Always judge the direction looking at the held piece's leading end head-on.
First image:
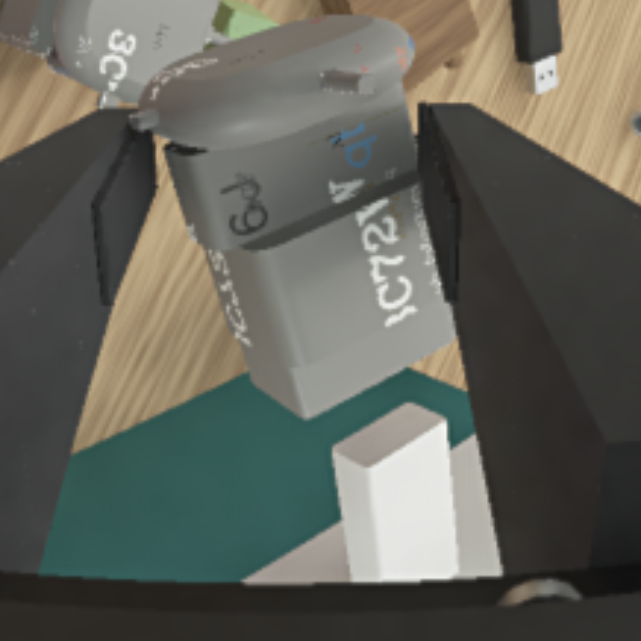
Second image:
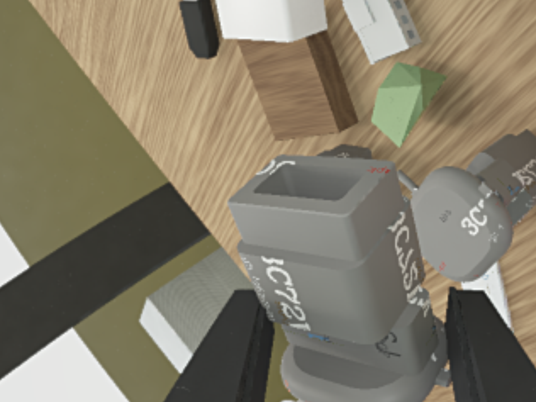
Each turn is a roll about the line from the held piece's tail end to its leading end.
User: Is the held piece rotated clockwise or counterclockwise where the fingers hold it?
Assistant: clockwise
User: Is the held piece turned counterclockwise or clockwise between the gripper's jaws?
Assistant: clockwise
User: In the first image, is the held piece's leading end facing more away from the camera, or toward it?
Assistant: away
